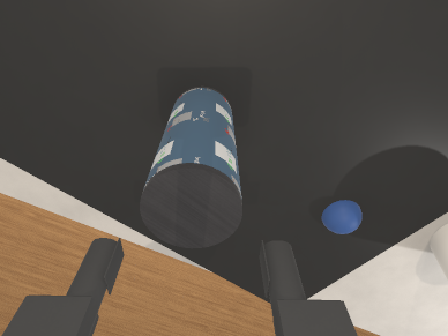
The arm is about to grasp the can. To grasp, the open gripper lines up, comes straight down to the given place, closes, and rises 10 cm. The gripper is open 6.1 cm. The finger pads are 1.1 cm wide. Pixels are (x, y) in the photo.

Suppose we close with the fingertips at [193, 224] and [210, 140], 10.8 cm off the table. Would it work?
Yes
